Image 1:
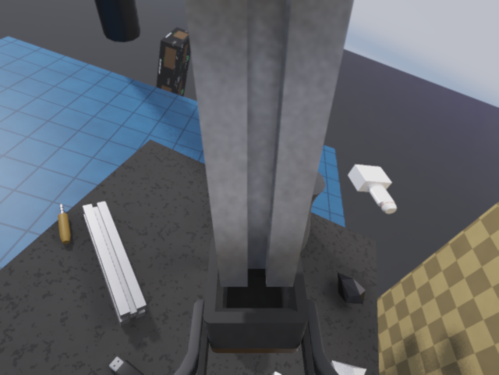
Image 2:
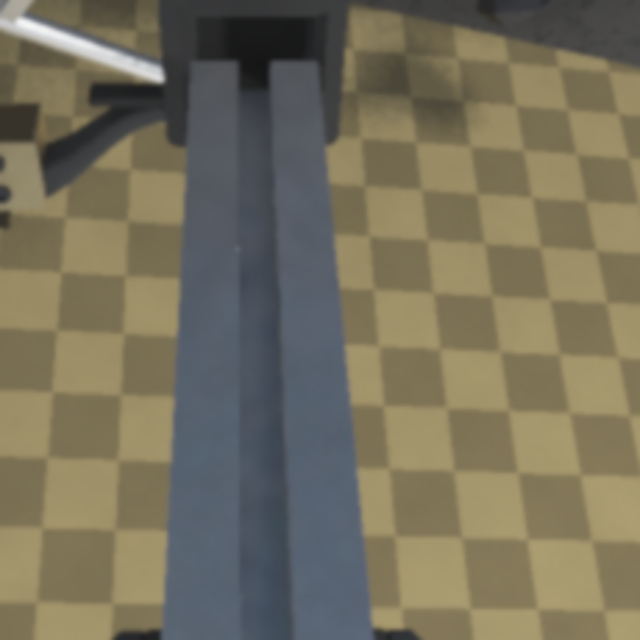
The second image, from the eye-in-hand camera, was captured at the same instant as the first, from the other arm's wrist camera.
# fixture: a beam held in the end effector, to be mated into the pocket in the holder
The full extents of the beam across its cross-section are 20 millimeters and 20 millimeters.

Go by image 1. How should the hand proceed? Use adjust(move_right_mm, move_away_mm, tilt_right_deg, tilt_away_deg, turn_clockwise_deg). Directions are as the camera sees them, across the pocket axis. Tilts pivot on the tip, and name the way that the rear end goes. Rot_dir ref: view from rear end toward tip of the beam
adjust(0.0, 0.0, 0, 0, 0)
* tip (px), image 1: (256, 255)
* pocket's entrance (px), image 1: (255, 274)
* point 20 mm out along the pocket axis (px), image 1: (256, 237)
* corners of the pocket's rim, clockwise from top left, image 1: (225, 248), (284, 248), (290, 305), (221, 305)
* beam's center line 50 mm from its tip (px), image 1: (261, 102)
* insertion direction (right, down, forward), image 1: [0.00, 0.71, 0.70]
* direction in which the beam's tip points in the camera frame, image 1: [0.00, 0.71, 0.70]
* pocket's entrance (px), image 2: (253, 75)
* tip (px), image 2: (253, 112)
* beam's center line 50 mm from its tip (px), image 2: (258, 340)
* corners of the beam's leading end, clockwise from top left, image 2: (191, 61), (317, 61), (311, 160), (194, 160)
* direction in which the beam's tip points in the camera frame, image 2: [-0.01, -0.70, 0.72]
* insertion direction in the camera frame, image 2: [-0.01, -0.70, 0.72]
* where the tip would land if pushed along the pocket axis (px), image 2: (253, 75)
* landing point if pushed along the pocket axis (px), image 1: (255, 274)
